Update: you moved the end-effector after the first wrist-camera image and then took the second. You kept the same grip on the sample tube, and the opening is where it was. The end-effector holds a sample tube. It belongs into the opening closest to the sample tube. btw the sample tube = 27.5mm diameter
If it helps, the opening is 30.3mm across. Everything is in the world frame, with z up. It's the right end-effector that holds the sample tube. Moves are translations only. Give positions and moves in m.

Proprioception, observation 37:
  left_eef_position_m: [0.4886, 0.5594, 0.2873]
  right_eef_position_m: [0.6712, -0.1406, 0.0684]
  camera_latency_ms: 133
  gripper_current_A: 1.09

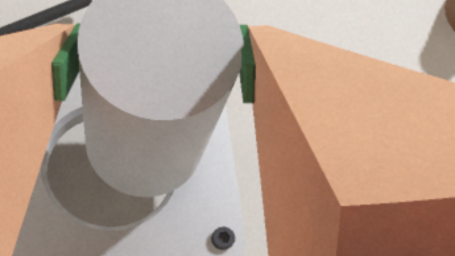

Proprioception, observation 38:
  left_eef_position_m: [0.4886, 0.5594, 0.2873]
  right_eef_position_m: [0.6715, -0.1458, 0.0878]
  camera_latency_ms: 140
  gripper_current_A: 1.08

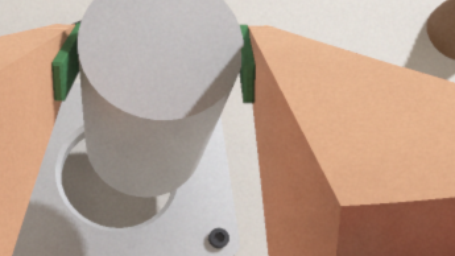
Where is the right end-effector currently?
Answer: [0.6715, -0.1458, 0.0878]
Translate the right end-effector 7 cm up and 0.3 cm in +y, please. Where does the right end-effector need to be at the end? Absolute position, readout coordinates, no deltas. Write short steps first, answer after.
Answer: Now at [0.6715, -0.1458, 0.0878]
Move by [0.0000, 0.0030, 0.0700]
x: 0.6715 + 0.0000 = 0.6715
y: -0.1458 + 0.0030 = -0.1428
z: 0.0878 + 0.0700 = 0.1578
Final answer: [0.6715, -0.1428, 0.1578]
